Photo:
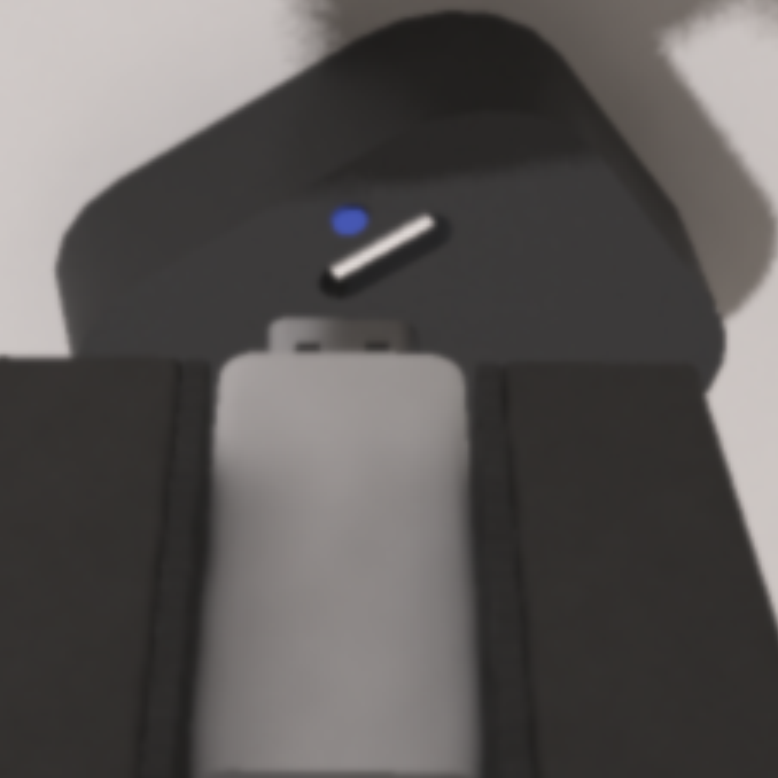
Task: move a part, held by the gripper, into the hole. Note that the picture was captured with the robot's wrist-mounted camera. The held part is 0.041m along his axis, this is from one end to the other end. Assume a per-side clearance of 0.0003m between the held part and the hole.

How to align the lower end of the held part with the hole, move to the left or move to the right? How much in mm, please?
3.6 mm right

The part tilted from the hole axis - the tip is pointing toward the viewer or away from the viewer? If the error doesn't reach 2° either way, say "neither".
Away

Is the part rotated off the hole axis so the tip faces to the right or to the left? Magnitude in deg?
8° right

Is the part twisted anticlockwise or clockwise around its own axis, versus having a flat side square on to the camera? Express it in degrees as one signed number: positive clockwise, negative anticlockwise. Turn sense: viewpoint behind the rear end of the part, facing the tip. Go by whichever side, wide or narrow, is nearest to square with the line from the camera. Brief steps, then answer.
Across its tip, its midline runs from (266, 336) to (418, 337)
Square to the camera, that would run from (266, 336) to (418, 337)
So it's rolled about 0°
So: 0

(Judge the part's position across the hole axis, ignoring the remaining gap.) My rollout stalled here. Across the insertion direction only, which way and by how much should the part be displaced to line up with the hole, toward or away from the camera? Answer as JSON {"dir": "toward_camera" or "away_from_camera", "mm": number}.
{"dir": "away_from_camera", "mm": 8.0}

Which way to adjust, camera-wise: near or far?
Far.

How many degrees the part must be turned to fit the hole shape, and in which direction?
33° counterclockwise

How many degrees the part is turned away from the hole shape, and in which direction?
33° clockwise
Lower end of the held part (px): (342, 337)
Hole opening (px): (385, 256)
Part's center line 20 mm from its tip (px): (339, 545)
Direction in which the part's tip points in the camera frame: [0.00, -0.54, 0.84]
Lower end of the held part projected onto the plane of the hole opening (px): (299, 182)
